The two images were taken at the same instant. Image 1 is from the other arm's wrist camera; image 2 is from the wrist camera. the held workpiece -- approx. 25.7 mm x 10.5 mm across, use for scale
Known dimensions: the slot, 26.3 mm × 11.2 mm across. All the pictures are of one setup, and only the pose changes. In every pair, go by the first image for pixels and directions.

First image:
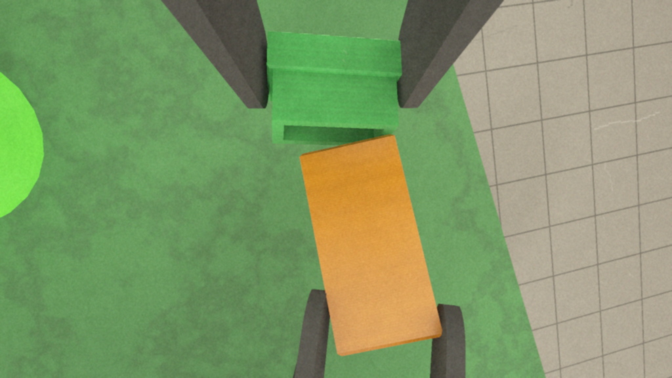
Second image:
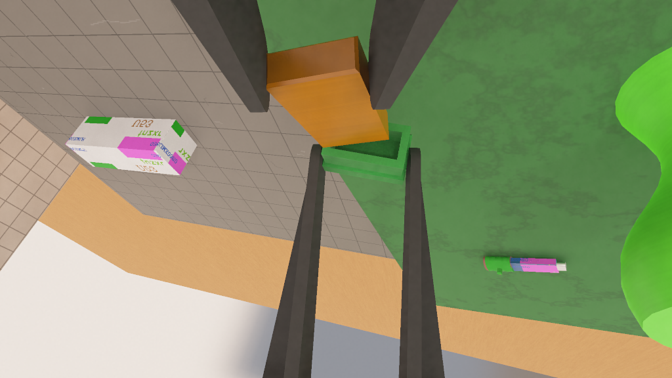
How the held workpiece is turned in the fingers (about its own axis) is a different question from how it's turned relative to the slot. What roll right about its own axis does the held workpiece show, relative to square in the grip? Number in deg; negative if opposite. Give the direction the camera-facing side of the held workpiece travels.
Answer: 1
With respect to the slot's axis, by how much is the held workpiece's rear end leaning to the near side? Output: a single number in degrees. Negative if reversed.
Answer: -2
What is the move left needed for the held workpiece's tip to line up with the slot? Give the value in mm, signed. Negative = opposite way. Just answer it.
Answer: 4.1
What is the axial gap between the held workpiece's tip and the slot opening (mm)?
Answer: 3.2 mm

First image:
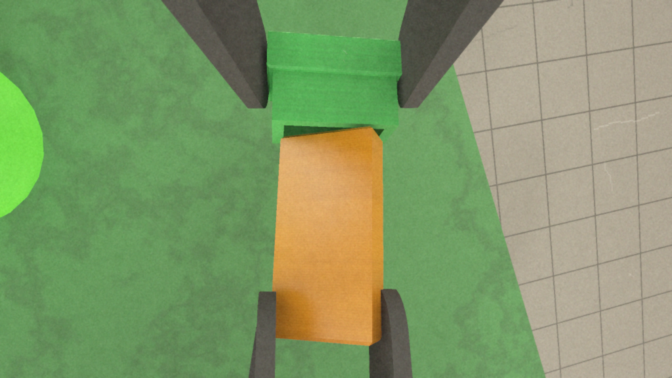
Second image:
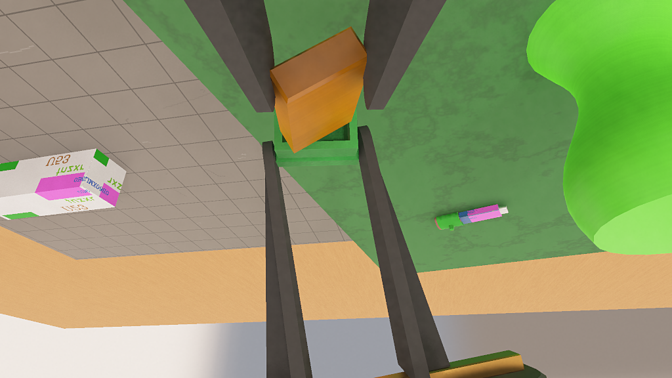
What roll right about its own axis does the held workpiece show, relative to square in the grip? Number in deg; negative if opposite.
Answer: -29
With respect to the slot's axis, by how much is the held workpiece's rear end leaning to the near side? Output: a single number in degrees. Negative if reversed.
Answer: 0
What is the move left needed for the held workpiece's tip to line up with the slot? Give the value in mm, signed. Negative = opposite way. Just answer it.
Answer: -0.1
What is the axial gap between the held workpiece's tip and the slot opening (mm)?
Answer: 0.6 mm

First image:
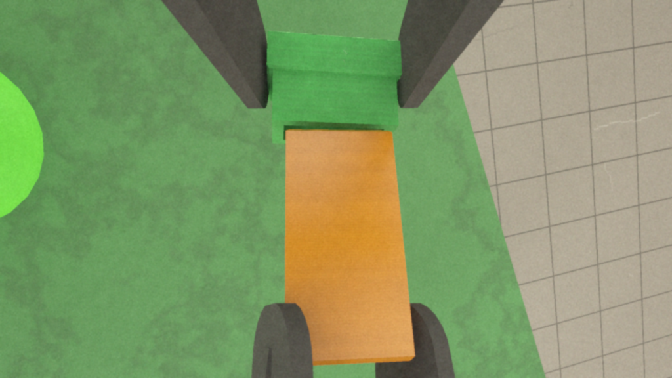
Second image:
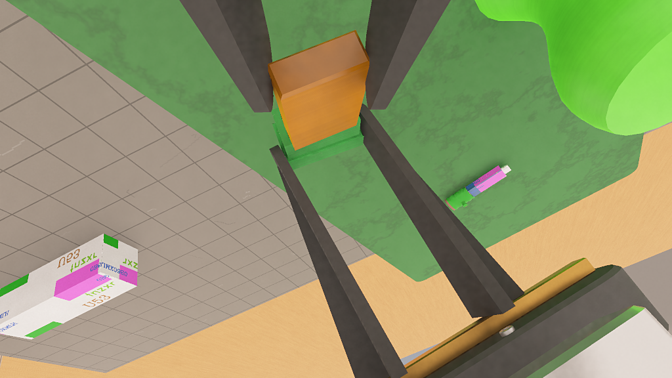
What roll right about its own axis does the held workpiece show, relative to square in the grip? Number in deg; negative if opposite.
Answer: -21
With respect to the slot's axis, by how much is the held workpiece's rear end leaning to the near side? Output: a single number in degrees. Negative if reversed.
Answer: 8
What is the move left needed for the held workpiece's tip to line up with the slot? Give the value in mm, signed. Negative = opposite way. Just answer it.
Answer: 1.4
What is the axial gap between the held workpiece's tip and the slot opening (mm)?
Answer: 3.7 mm

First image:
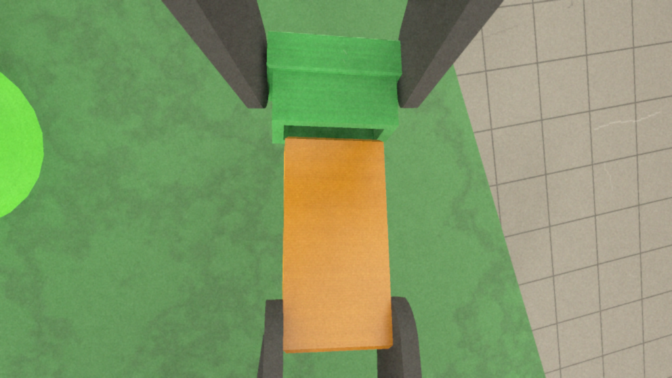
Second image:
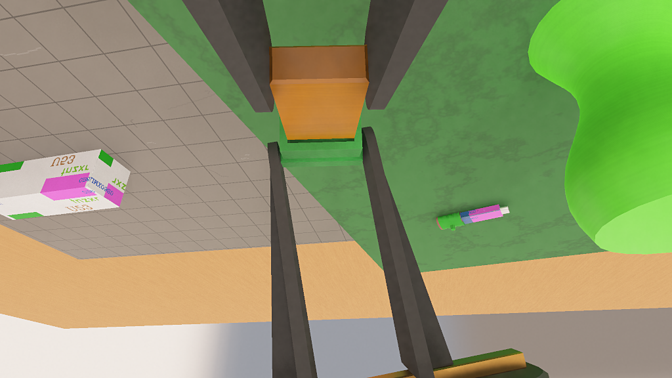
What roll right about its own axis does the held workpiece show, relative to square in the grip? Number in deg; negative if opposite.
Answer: 0
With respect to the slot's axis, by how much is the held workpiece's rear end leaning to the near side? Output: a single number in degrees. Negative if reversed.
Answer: 0
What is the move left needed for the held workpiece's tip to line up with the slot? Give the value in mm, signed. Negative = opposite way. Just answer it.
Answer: 0.0
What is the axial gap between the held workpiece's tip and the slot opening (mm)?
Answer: 2.6 mm

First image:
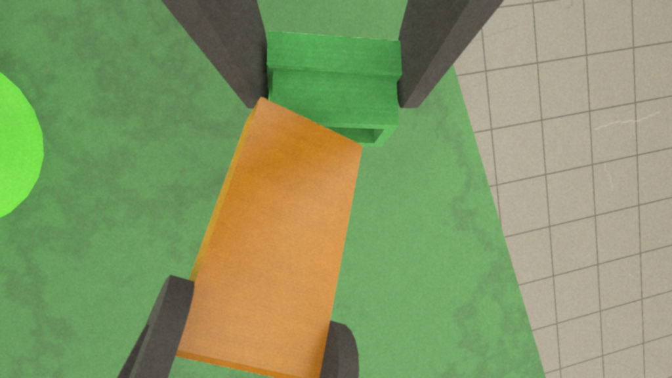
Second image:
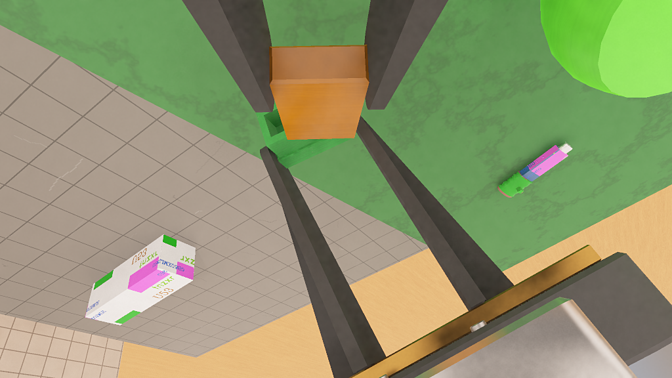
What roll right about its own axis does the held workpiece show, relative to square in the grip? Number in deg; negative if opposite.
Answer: 0
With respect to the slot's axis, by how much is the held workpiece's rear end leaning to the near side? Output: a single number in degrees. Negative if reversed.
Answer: 14
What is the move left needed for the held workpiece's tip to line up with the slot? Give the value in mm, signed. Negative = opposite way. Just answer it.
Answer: -6.7
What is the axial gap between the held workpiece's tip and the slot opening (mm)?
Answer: 4.2 mm

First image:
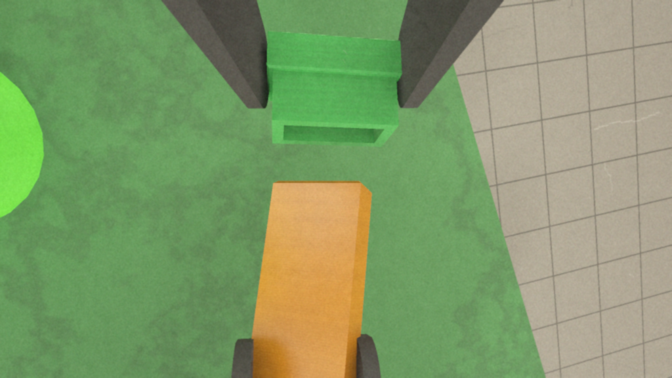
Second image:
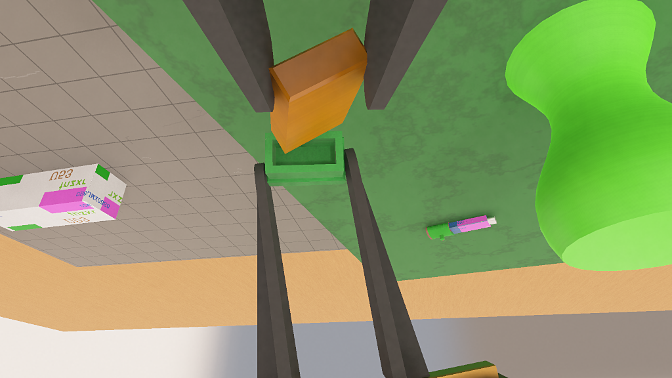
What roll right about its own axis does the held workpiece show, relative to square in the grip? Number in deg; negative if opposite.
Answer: -29
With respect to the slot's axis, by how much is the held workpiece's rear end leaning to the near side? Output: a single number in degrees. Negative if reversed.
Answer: 1
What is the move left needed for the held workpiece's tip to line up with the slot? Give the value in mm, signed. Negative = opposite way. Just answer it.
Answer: -2.7
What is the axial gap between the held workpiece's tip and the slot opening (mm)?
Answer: 12.7 mm
